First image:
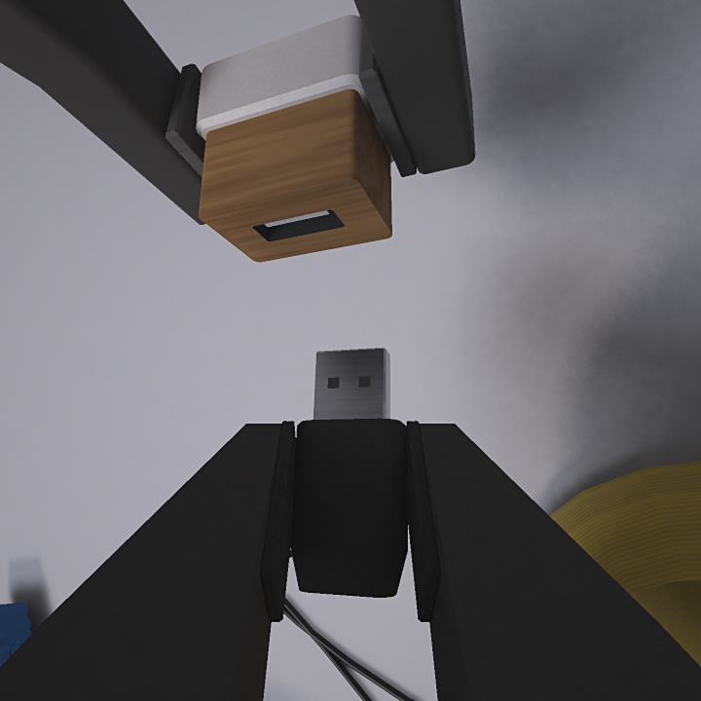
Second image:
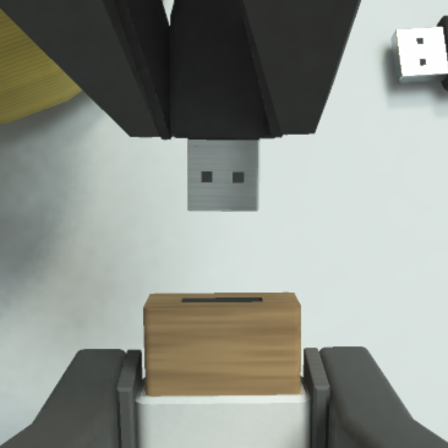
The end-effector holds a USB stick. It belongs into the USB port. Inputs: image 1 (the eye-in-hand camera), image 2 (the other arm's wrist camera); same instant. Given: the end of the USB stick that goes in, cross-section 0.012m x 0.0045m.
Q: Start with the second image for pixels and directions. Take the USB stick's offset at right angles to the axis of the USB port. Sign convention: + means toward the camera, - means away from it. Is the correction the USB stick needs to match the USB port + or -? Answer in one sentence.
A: The correction is +.

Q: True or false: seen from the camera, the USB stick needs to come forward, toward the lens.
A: True

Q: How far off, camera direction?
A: 22.0 mm too far from the camera.
